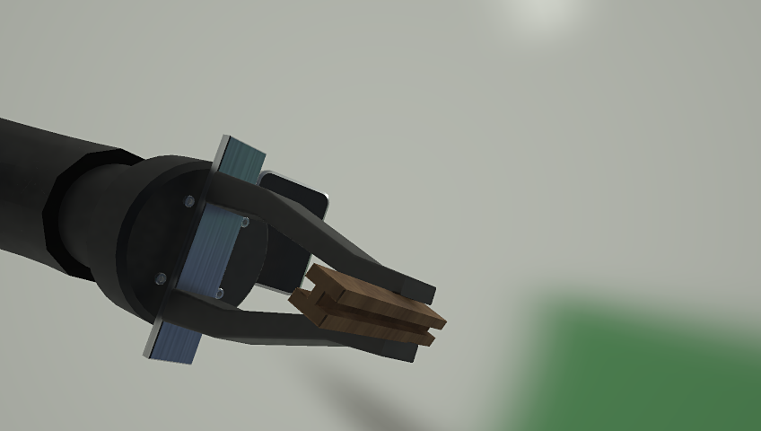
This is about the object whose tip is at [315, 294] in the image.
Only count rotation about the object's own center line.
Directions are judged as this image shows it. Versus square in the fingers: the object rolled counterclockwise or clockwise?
Clockwise

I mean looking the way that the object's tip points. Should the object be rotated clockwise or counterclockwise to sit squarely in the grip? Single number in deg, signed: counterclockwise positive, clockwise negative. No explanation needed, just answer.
-19
